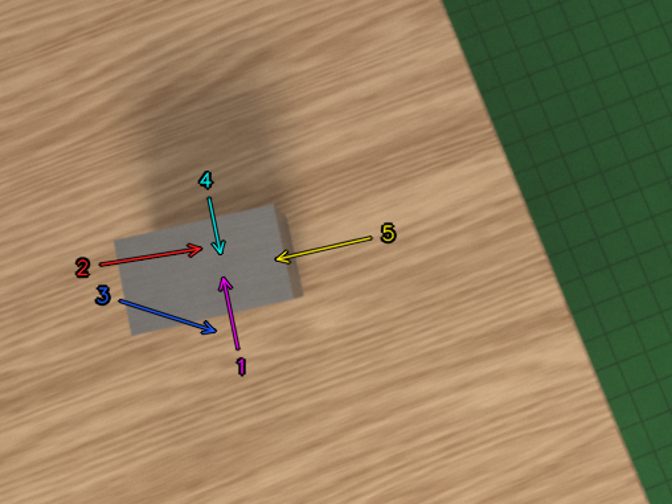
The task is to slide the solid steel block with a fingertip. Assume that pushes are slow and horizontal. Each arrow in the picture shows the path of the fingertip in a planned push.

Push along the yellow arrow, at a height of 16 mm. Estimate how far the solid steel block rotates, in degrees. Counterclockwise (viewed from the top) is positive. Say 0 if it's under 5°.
0
